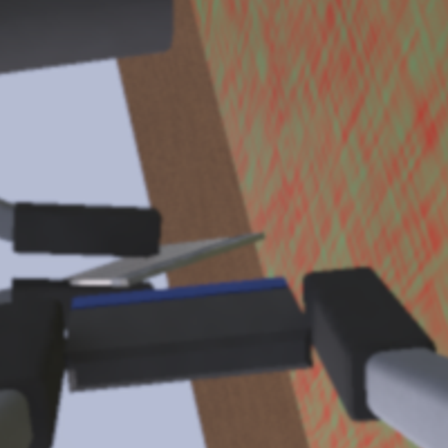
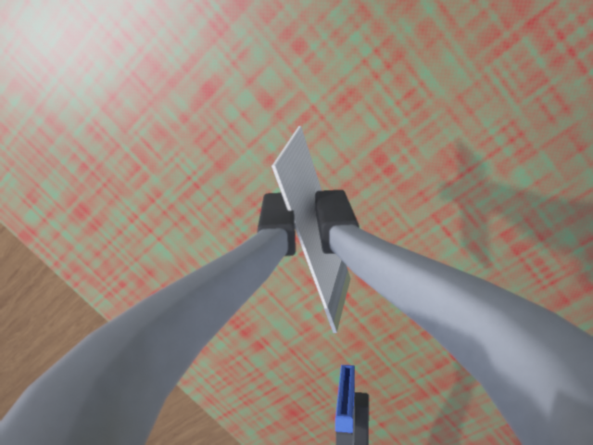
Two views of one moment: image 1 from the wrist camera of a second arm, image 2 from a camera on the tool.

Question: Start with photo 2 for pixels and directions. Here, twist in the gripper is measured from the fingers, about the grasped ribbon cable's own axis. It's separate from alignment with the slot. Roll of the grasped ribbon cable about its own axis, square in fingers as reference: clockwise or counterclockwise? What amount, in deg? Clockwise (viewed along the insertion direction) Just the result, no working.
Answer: 17 degrees clockwise
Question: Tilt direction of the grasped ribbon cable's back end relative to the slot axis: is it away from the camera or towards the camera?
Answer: Towards
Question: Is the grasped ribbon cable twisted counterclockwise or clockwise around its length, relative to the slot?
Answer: Clockwise
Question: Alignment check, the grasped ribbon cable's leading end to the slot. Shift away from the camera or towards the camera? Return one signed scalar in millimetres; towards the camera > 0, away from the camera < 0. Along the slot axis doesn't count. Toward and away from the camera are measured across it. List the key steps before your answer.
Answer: Photo 2: tip at [342, 304], slot at [346, 388]
Photo 1: tip at [197, 258], slot at [180, 303]
Let g be the gap along the axis, d the offset away from photo 2's camera, and s the offset to the right in photo 2
s ≈ -0.9 mm
In photo 2 it looks 25.2 mm out along the axis: 0.83 g + 0.56 d = 25.2
In photo 1 it looks 3.9 mm across the axis (right is positive): 0.99 d + 0.11 s = 3.9
Solving: g = 27.6 mm, d = 4.0 mm
Answer: +4.0
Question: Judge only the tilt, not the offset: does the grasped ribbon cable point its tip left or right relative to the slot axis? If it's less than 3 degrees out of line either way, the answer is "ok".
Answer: Right
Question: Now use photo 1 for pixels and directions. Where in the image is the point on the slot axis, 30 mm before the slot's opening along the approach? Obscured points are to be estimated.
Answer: [171, 250]
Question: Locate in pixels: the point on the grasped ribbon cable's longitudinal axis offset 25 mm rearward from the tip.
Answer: [151, 261]
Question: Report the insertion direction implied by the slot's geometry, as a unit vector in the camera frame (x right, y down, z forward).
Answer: [0.02, 0.32, -0.95]
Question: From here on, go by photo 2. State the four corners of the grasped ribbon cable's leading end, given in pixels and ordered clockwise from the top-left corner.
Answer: [347, 278], [350, 278], [336, 332], [333, 333]
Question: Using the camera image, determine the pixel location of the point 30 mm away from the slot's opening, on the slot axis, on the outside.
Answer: [345, 303]
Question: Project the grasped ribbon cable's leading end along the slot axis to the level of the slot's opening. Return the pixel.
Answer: [343, 381]
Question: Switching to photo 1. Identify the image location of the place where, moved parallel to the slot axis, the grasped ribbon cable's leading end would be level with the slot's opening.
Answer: [209, 308]
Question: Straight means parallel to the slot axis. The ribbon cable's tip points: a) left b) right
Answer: b
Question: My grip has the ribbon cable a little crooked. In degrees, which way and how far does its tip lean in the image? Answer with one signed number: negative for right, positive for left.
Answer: -19°
